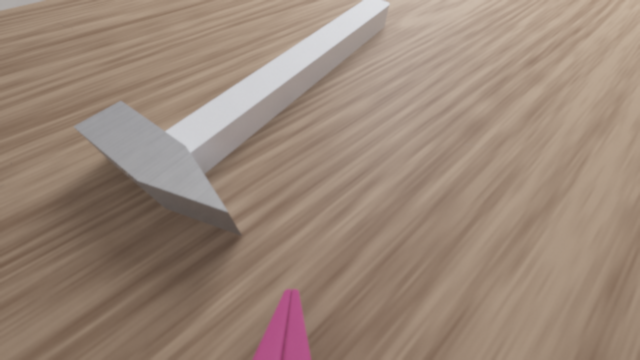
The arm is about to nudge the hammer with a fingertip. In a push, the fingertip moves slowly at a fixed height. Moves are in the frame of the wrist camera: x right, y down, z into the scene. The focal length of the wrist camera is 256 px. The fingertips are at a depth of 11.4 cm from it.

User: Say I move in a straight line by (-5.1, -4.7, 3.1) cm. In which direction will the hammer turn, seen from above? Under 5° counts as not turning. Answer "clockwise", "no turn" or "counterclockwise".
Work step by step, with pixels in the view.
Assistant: The push goes from (292, 292) to (208, 185).
In the view, it goes mostly up.
The center of mass is at (182, 145). Projected to the push's height, it's at (187, 153).
The push's line passes through the center of mass.
Pushing up, through the center of mass, slides it with almost no turn.
Answer: no turn

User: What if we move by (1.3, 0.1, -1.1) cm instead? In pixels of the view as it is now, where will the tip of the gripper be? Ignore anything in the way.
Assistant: (321, 307)

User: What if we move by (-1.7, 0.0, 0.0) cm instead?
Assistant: (254, 292)

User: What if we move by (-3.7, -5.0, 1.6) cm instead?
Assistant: (222, 179)

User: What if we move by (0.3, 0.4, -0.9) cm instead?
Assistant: (295, 311)

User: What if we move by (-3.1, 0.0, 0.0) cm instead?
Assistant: (223, 292)
